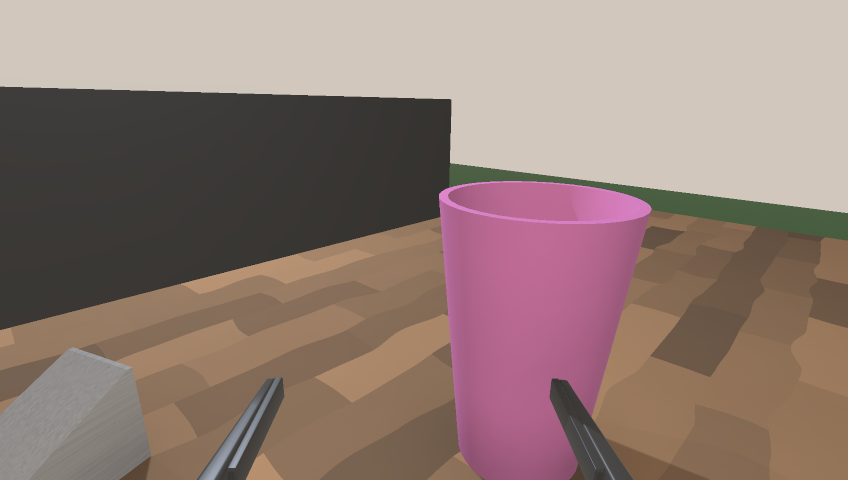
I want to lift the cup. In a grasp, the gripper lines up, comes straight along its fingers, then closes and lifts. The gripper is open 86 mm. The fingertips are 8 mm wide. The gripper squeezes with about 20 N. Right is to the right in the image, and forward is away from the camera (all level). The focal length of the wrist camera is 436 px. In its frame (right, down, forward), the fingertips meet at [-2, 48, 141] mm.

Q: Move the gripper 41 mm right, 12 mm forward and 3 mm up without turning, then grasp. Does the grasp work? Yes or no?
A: No

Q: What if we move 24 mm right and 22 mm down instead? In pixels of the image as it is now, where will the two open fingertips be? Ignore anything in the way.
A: [360, 442] and [614, 443]

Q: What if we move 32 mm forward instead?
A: [308, 336] and [527, 337]

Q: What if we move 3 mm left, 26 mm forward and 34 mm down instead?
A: [303, 419] and [517, 419]

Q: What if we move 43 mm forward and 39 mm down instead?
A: [320, 403] and [514, 404]

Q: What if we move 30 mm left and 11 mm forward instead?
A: [206, 365] and [454, 366]

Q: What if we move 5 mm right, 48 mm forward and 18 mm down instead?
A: [332, 353] and [528, 354]

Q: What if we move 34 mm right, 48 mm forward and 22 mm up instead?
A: [397, 270] and [605, 272]

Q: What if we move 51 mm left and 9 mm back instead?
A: [104, 403] and [389, 404]
